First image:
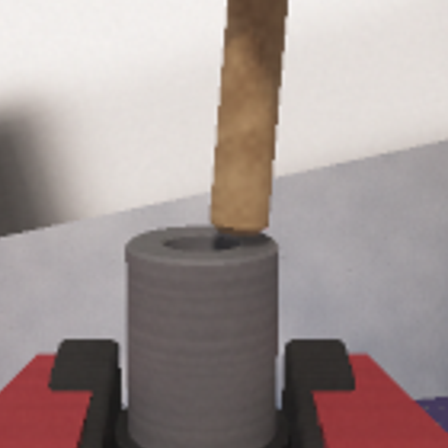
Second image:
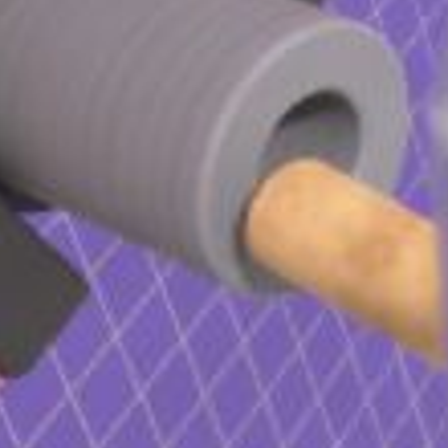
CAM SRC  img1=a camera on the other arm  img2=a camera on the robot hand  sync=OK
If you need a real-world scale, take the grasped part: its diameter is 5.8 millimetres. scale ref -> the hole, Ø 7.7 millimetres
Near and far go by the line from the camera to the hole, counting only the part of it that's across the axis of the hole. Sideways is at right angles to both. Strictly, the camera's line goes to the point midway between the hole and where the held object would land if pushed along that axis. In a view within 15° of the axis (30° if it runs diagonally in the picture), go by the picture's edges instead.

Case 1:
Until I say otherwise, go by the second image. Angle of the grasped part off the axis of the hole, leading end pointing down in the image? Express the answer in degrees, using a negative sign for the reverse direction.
-5
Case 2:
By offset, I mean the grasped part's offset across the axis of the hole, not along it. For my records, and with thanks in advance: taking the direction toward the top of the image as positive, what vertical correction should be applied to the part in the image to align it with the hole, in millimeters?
+2.7 mm
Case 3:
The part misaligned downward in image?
Yes
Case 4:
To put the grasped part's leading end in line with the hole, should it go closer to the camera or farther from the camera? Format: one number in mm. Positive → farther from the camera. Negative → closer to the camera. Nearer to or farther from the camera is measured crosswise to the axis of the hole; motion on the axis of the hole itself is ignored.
2.8
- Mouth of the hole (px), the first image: [202, 241]
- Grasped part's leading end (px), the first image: [238, 231]
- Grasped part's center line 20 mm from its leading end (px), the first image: [255, 23]
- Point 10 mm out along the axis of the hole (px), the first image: [202, 141]
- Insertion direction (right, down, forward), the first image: [0.00, 0.99, 0.14]
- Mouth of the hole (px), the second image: [314, 162]
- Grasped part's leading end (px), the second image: [280, 205]
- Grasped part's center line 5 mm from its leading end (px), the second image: [348, 244]
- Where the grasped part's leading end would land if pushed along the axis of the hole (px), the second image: [260, 196]
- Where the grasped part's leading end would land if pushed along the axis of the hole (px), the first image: [237, 245]
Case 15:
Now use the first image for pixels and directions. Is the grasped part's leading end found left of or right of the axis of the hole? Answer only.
Right
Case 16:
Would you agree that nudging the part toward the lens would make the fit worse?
Yes
